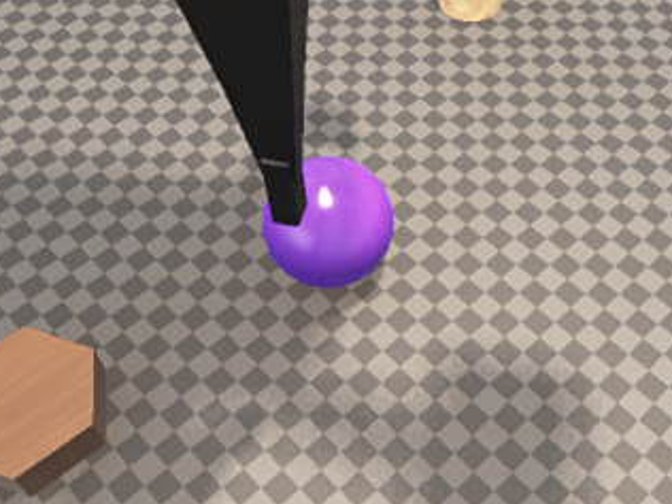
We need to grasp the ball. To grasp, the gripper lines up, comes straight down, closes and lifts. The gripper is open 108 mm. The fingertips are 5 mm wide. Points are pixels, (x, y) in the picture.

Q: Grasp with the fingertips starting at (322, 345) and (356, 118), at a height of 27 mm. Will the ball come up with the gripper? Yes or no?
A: Yes
